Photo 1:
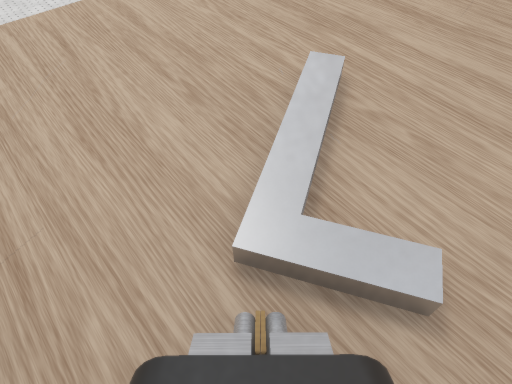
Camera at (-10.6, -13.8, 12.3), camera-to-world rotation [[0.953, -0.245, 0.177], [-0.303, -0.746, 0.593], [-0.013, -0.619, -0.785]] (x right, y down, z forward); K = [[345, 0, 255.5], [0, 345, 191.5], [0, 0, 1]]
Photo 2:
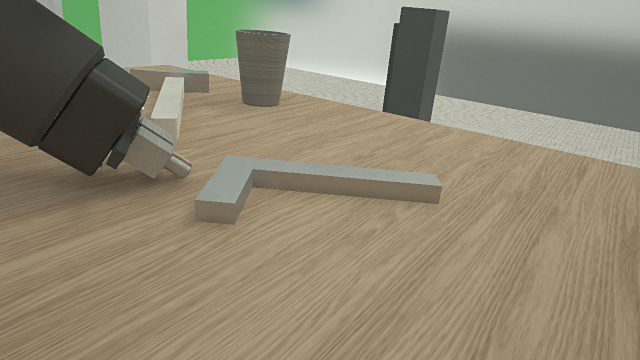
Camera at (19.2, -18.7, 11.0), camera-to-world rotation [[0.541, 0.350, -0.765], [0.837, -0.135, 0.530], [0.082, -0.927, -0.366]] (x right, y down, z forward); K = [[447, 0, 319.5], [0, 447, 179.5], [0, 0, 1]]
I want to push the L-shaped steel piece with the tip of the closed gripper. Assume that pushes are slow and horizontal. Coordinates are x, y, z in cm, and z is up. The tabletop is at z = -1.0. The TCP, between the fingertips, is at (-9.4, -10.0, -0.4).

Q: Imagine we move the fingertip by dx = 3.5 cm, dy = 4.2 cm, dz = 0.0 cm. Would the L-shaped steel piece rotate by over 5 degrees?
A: No.
